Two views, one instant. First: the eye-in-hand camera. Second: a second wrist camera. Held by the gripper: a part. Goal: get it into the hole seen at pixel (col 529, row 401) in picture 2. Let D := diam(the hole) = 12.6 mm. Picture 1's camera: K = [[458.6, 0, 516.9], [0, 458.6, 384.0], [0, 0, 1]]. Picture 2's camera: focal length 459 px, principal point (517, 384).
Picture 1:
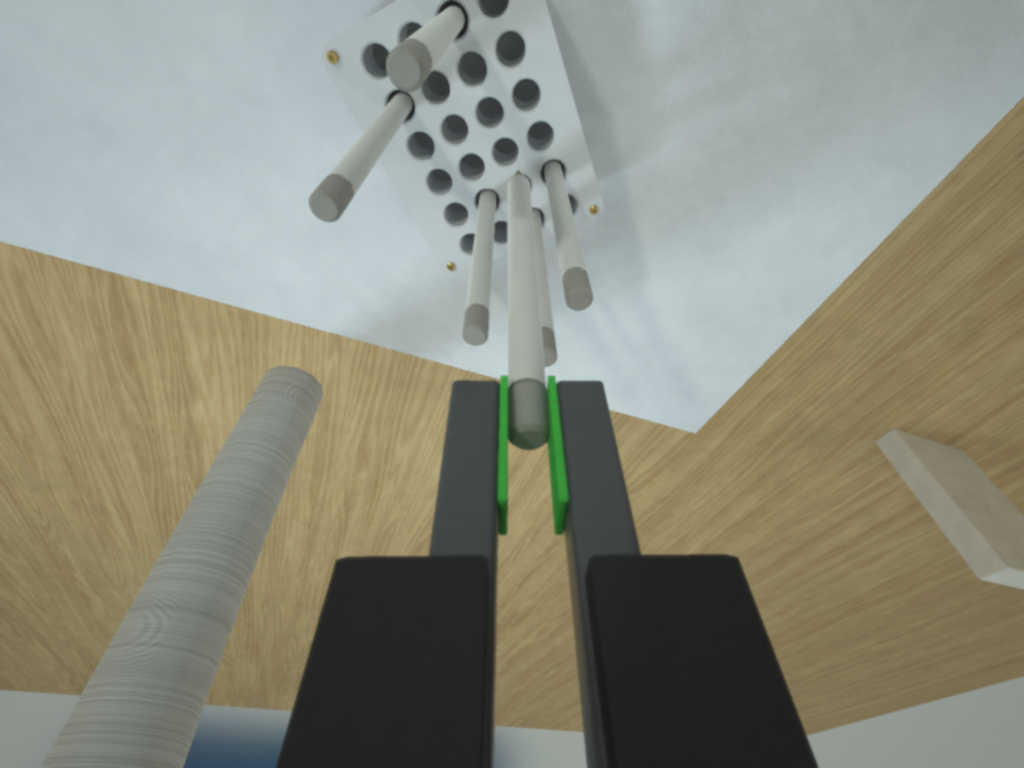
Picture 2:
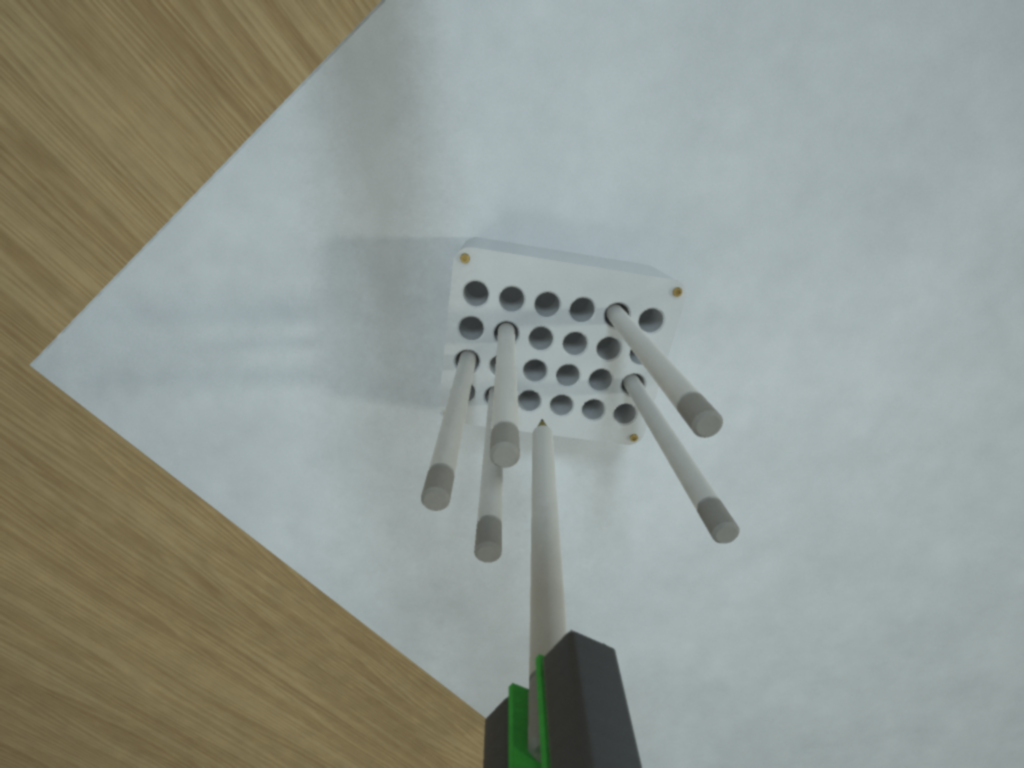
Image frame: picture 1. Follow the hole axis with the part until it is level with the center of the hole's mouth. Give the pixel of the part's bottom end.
(517, 141)

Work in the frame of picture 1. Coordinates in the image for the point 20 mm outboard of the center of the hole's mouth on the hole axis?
(543, 149)

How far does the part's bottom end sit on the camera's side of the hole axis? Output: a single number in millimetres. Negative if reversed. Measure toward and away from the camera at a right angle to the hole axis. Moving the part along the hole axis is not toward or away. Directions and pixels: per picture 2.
10.1

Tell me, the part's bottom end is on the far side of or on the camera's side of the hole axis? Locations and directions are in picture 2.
Camera's side

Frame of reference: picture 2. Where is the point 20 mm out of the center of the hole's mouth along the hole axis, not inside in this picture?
(530, 418)

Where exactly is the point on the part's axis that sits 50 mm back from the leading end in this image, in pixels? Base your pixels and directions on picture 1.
(520, 231)

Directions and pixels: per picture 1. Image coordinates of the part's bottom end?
(518, 171)

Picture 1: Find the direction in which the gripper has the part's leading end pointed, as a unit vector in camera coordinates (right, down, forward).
[-0.02, -0.72, 0.69]

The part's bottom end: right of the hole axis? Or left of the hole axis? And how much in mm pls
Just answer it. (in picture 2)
Right, 5.3 mm

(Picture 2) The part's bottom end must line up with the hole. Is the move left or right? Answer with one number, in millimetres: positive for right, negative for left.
-5.3

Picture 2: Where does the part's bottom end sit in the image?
(542, 419)

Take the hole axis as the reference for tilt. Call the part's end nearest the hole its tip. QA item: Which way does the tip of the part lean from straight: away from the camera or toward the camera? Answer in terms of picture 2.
The tip leans 2° away from the camera.

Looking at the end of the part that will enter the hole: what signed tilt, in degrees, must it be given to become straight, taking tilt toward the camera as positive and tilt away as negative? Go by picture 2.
2°

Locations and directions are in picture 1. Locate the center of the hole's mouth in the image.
(540, 136)

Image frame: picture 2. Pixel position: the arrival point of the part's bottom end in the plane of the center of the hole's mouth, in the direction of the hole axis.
(536, 383)

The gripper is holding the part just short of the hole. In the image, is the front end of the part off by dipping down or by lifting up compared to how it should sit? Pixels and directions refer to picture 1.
up

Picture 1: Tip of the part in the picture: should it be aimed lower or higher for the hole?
lower
